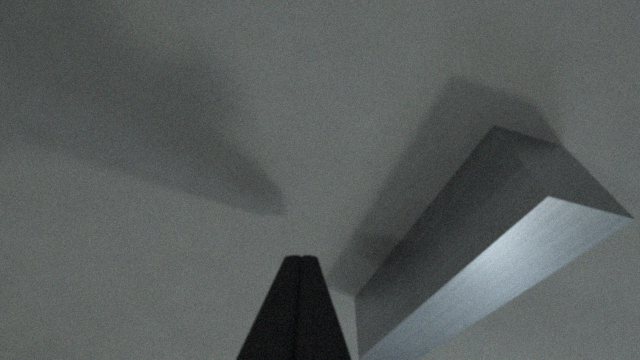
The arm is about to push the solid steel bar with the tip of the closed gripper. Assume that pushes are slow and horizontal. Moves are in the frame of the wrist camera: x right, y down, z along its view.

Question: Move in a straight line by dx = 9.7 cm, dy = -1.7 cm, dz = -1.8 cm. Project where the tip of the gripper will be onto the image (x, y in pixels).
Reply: (607, 225)

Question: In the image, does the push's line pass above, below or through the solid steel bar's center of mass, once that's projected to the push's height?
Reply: Above it

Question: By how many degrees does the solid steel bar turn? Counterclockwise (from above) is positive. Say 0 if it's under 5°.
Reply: -34
